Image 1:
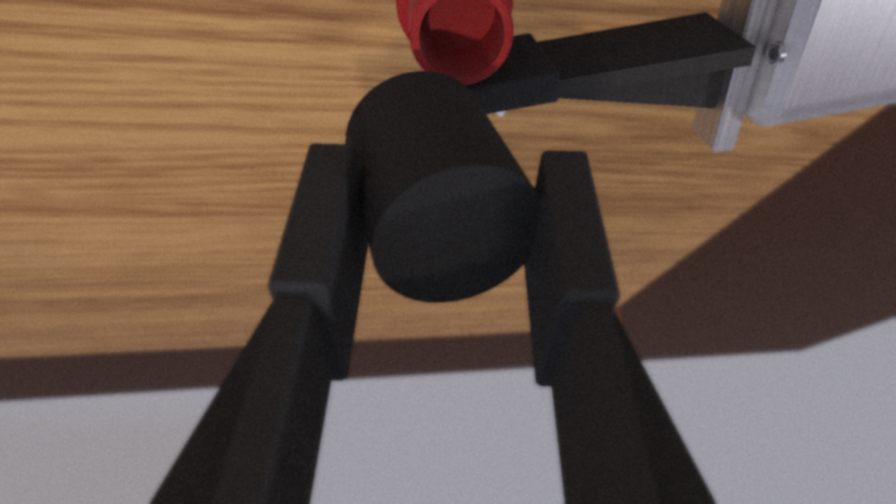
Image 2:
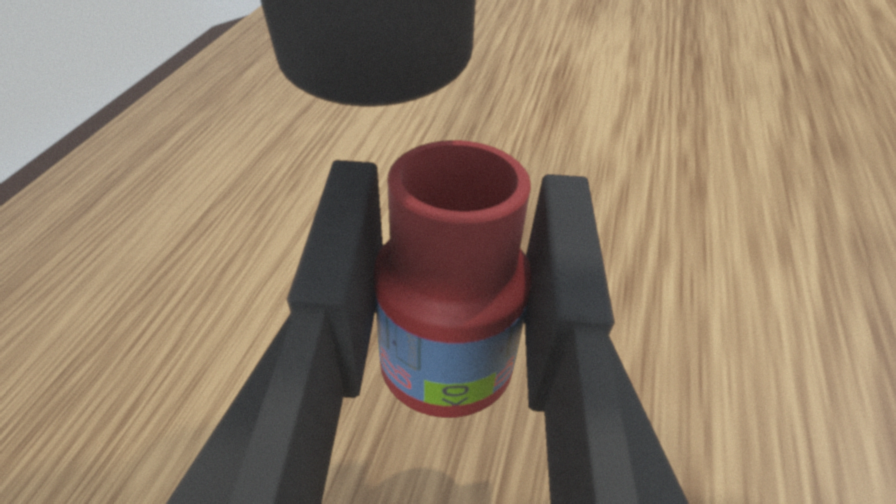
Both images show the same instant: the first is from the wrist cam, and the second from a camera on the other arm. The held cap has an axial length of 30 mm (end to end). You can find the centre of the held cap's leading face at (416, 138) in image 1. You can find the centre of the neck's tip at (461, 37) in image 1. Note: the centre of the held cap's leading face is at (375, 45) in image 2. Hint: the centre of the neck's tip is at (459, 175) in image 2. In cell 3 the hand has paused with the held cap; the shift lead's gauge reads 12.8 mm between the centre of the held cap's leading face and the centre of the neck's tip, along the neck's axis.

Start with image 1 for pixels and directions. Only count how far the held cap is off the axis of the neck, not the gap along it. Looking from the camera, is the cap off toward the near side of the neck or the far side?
Far side

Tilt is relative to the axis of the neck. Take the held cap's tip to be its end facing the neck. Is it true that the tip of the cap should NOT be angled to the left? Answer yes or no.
yes

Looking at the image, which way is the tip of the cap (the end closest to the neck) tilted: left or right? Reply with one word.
left
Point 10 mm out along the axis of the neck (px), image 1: (466, 59)
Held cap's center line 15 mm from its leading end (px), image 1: (436, 184)
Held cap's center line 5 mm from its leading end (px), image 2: (372, 10)
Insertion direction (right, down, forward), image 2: [-0.04, 0.74, 0.67]
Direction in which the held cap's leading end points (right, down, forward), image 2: [-0.01, 0.60, 0.80]
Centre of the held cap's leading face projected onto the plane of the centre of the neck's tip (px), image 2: (379, 130)
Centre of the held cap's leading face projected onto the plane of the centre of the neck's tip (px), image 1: (415, 105)
